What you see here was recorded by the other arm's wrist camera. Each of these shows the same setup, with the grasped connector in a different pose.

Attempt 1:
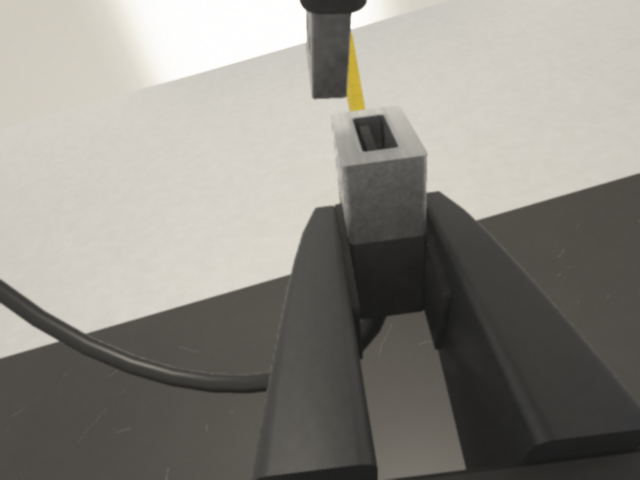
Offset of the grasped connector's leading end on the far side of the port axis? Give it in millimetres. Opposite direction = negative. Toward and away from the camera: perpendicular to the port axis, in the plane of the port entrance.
-1

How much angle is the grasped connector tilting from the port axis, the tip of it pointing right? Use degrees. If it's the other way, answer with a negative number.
-8

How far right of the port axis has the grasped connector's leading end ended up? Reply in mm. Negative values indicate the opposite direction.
-6
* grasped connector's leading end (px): (325, 73)
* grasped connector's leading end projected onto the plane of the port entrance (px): (332, 139)

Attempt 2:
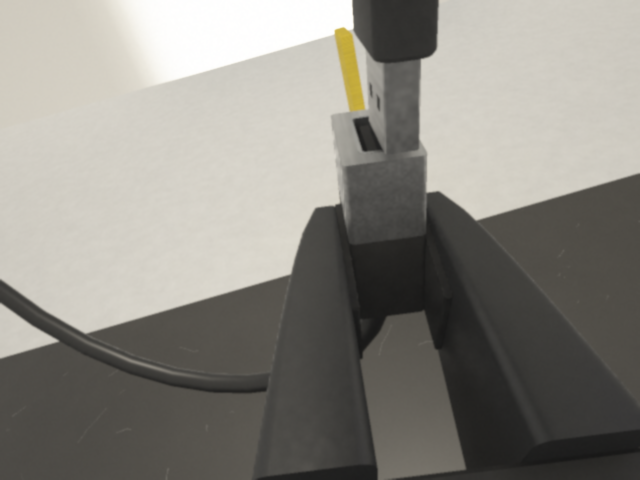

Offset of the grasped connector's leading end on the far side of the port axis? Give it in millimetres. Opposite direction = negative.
-4

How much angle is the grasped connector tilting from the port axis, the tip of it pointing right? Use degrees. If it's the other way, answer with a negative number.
-1

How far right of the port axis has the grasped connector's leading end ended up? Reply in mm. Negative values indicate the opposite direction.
3
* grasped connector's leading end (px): (392, 135)
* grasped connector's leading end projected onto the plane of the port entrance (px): (392, 143)
